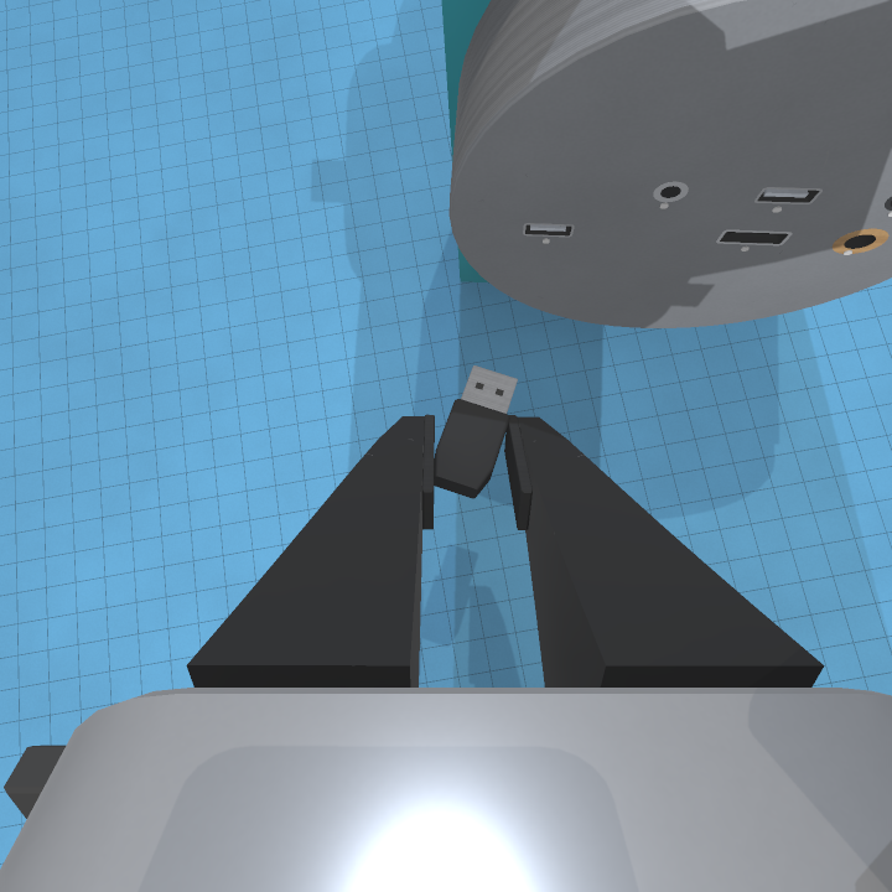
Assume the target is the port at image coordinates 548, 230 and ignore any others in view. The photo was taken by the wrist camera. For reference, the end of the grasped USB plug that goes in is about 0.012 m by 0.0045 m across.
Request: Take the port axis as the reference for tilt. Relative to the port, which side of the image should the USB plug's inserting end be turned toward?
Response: Left
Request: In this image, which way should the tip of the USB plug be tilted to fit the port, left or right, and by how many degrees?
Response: Left, 13 degrees
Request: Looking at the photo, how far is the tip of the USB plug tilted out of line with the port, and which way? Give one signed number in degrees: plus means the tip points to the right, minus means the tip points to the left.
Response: 13°
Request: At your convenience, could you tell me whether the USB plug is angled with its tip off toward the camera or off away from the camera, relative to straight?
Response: Away
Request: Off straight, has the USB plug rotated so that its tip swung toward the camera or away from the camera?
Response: Away from the camera
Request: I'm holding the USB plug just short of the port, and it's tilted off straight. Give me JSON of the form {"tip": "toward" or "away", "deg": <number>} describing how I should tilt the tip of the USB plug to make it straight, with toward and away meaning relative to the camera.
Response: {"tip": "toward", "deg": 17}
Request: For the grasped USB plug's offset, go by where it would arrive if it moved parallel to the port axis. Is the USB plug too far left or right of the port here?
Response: left
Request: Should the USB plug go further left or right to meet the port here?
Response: right
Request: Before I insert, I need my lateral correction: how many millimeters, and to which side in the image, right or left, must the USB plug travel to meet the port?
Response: 12.1 mm, right
